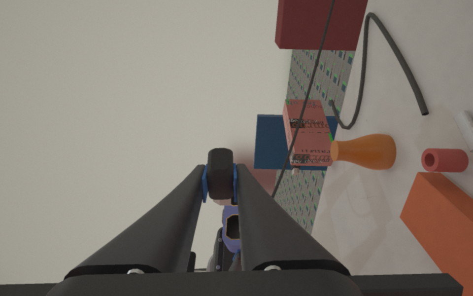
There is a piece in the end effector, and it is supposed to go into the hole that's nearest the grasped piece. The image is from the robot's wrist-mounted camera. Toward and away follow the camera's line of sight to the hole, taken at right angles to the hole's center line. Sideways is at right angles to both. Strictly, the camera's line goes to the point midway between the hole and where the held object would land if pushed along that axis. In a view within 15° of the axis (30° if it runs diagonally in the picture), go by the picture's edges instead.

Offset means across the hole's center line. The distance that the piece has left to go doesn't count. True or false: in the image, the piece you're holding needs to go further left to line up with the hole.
True

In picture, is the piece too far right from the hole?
Yes

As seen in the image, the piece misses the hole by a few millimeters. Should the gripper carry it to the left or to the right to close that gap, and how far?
To the left, 3 mm

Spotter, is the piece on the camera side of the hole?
Yes

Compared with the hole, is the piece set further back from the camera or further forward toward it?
Further forward

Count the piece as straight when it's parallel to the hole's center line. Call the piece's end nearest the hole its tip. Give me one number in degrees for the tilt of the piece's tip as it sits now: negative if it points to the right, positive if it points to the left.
+12°

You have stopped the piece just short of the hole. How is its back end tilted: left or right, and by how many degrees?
Right, 12°

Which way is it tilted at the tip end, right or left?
left
